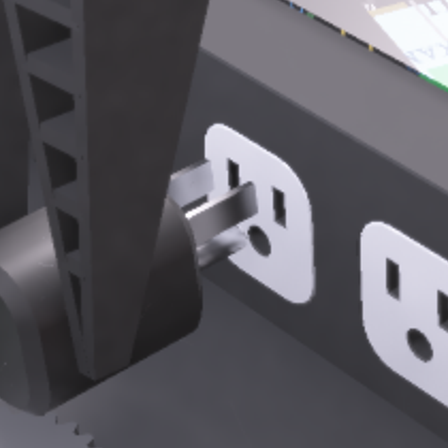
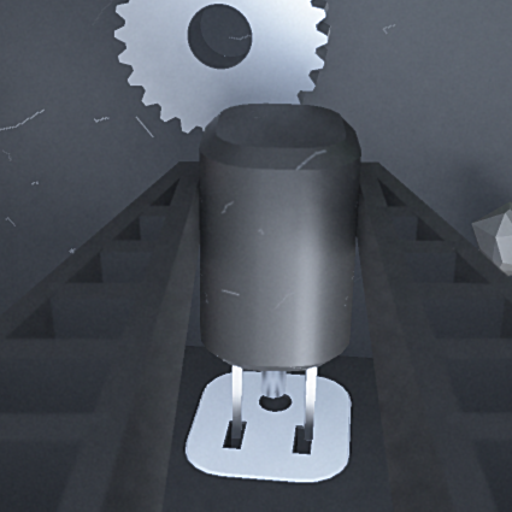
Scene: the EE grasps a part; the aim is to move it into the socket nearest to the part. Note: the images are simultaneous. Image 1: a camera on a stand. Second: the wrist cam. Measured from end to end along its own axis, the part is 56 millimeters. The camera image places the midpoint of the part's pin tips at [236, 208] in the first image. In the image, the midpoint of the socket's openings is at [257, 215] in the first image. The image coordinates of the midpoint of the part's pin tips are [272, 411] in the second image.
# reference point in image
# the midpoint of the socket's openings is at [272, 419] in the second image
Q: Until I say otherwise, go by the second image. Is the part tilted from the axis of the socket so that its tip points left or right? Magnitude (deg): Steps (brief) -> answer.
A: Tip at [272, 411]
50 mm back along its center line: [280, 156]
If it were straight, that would be at [276, 155]
The difference has a component of 3.5 px right
At about 5.99 px/mm, that's 3.5 / 5.99 = 0.6 mm
Its rear end leans asin(0.6 / 50) = 1° that way, so its tip points left
Answer: Left, 1°
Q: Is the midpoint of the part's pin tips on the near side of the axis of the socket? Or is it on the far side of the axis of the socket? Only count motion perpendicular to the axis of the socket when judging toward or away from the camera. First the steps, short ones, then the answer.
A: The second image: tip at [272, 411], socket at [272, 419]
The first image: tip at [236, 208], socket at [257, 215]
Let g be the gap along the axis, d the offset away from the second image's camera, and s the offset to the right in the second image
s ≈ 0.1 mm
In the second image it looks 1.4 mm out along the axis: 0.81 g + 0.59 d = 1.4
In the first image it looks -3.0 mm across the axis (down is positive): 0.79 d - 0.61 s = -3.0
Solving: g = 4.4 mm, d = -3.7 mm
Answer: Near side
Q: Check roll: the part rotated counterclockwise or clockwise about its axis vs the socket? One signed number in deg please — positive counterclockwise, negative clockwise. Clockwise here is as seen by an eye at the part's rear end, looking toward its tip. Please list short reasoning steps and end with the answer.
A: Across its tip, its midline runs from [234, 410] to [311, 412]
Matched to the socket, that would run from [235, 408] to [311, 414]
So it's rolled about 6° counterclockwise
Answer: 6
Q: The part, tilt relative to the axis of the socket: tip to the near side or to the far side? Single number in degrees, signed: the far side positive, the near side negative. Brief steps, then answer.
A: If it were straight, the part would be seen about 55° from end-on
It's seen about 54° from end-on
Its rear end leans 55 - 54 = 1° to the near side, so its tip points to the far side
Answer: 1
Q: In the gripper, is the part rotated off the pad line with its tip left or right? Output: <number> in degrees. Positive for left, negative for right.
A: 1
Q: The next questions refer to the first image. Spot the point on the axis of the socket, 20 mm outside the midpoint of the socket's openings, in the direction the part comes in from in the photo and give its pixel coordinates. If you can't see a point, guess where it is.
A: [174, 261]
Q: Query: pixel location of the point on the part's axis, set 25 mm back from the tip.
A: [129, 265]
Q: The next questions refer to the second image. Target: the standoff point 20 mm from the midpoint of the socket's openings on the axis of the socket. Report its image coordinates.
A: [273, 327]
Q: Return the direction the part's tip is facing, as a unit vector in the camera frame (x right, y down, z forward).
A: [-0.03, 0.95, 0.30]
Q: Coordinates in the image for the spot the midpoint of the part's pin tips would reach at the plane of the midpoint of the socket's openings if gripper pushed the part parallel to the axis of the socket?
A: [272, 432]
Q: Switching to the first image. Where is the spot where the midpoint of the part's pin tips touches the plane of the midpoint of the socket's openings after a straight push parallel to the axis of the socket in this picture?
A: [254, 198]
